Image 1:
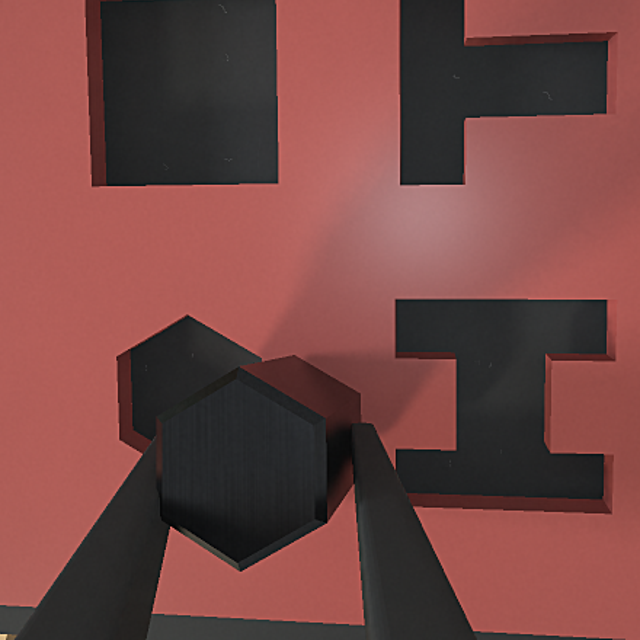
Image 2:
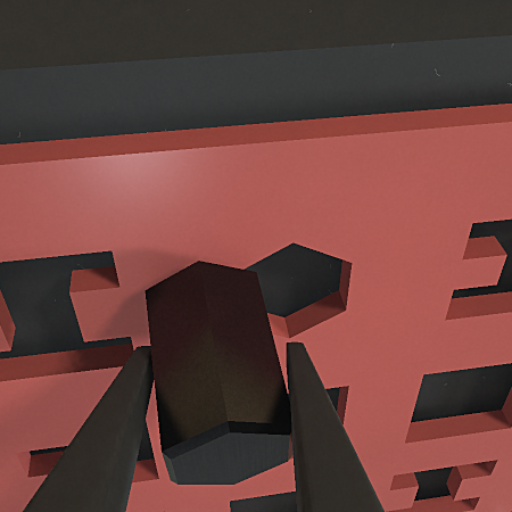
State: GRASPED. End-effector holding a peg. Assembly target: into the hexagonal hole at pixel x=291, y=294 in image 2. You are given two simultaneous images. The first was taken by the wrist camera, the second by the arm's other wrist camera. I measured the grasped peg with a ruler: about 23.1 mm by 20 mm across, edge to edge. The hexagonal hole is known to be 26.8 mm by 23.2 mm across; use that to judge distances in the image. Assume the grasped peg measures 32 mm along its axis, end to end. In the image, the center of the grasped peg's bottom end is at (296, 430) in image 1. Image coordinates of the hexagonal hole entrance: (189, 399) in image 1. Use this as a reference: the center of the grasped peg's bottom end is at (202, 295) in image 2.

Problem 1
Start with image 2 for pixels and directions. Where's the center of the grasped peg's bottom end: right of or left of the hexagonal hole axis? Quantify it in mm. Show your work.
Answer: Leading end at (202, 295), hexagonal hole at (291, 294)
Gap along the axis ≈ 1.5 mm
Pushed straight in, it lands at (202, 289)
Its miss has a component of 86.5 px left
Scale that way ≈ 5.21 px/mm
Offset = 86.5 / 5.21 = 16.6 mm
Final answer: 16.6 mm left
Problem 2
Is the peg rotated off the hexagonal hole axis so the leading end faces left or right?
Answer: Left
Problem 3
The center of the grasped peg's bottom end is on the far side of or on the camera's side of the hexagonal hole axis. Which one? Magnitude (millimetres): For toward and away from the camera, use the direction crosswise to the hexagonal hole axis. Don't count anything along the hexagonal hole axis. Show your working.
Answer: Image 2: leading end at (202, 295), hexagonal hole at (291, 294)
Image 1: leading end at (296, 430), hexagonal hole at (189, 399)
Let g be the gap along the axis, d the offset away from image 2's camera, and s the offset to the right in image 2
s ≈ -16.6 mm
In image 2 it looks -3.9 mm out along the axis: 0.74 g + 0.67 d + 0.06 s = -3.9
In image 1 it looks 13.9 mm across the axis (down is positive): -0.84 d - 0.54 s = 13.9
Solving: g = 1.4 mm, d = -5.9 mm
Final answer: 5.9 mm to the camera's side
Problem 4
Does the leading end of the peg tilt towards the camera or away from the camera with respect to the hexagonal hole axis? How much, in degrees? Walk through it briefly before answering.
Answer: If it were straight, the peg would be seen about 46° from end-on
It's seen about 54° from end-on
Its rear end leans 54 - 46 = 8° away from the camera, so its leading end points towards the camera
Final answer: 8° towards
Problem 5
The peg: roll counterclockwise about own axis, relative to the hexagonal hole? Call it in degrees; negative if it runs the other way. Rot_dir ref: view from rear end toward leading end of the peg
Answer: 1
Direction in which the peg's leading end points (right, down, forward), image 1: [0.18, 0.04, 0.98]
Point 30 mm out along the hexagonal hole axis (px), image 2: (326, 429)
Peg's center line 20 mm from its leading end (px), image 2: (220, 391)
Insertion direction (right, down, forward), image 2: [-0.15, -0.64, 0.75]
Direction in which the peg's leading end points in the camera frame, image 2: [-0.21, -0.73, 0.65]
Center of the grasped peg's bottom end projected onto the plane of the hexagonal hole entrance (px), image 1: (298, 428)
